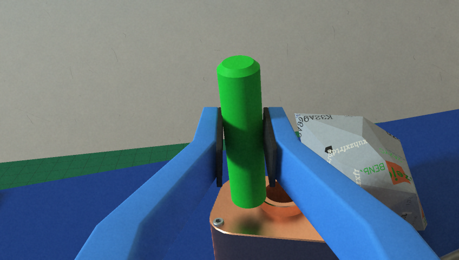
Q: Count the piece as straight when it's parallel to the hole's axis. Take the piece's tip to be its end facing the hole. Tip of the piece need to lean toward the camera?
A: Yes

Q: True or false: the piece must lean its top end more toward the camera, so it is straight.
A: False

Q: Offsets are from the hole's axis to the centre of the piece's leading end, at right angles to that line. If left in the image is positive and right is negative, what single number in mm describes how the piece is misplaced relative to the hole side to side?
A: +14.8 mm

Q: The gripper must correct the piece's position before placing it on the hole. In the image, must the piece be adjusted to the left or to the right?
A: To the right

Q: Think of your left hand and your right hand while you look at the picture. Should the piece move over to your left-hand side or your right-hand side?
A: It should move over to the right-hand side.

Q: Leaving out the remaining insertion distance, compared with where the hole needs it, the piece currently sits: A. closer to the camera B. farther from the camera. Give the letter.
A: A

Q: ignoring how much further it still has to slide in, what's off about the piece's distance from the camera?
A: it's too close

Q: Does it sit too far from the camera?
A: No.
